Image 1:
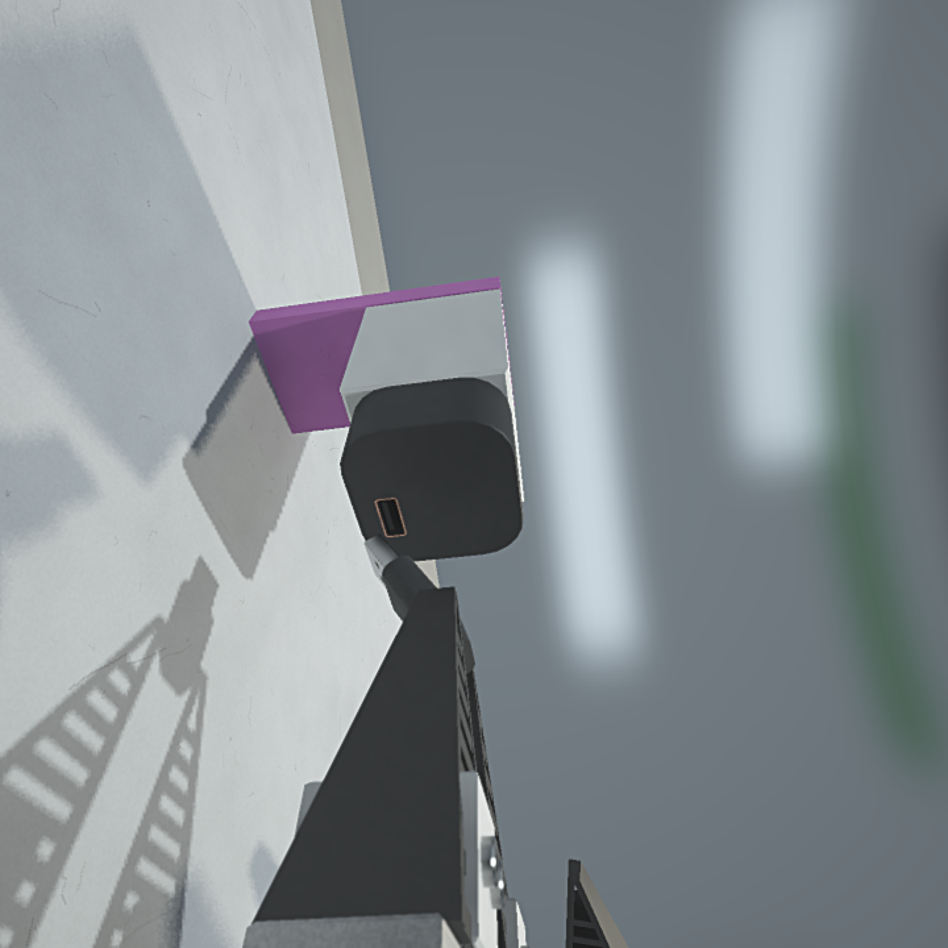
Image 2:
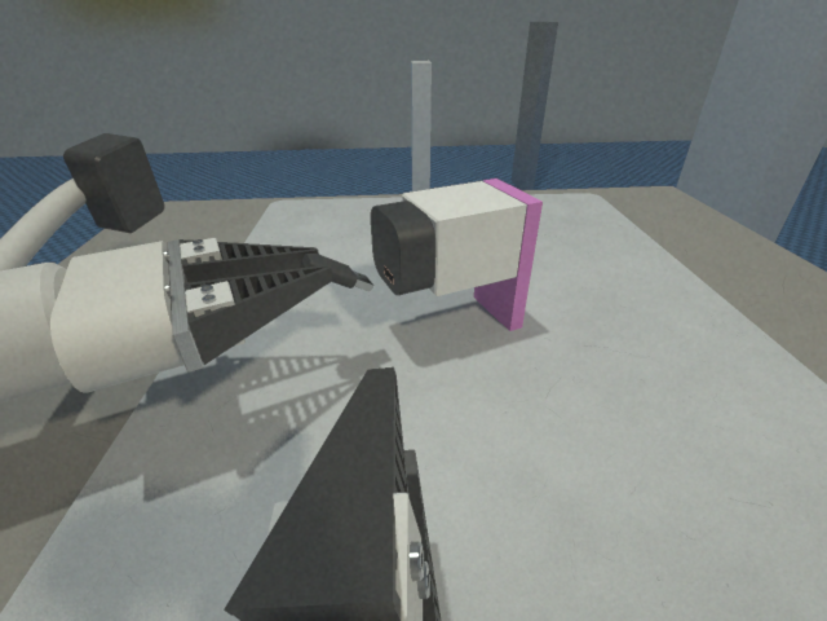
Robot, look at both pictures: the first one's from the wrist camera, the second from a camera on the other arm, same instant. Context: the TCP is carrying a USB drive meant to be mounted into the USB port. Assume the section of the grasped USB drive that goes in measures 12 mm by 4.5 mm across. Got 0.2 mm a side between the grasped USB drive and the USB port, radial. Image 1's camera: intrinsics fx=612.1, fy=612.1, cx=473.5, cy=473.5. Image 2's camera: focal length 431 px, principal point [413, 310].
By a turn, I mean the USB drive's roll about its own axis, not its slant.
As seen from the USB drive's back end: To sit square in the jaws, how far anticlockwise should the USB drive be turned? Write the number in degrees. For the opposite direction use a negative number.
1
